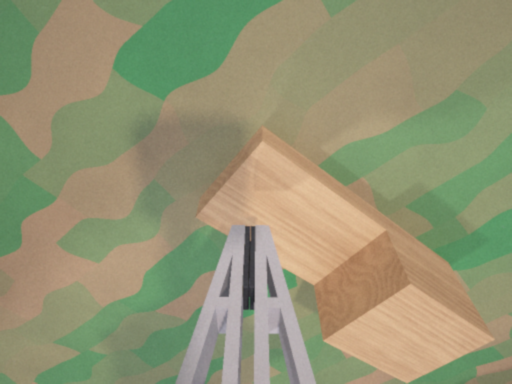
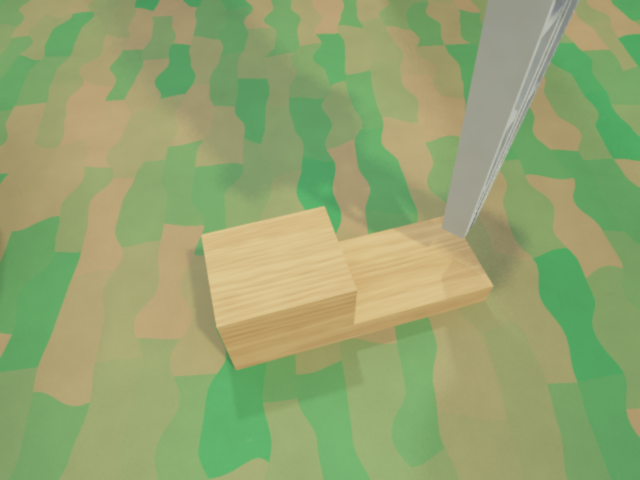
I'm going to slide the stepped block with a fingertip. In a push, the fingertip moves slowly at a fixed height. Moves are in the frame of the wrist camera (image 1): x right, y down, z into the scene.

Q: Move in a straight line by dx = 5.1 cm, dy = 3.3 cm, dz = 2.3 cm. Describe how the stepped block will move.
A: It slides along with almost no turn.

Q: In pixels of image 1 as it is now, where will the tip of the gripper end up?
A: (383, 315)

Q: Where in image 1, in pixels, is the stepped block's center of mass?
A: (364, 274)

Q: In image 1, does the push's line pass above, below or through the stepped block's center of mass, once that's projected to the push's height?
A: Through it
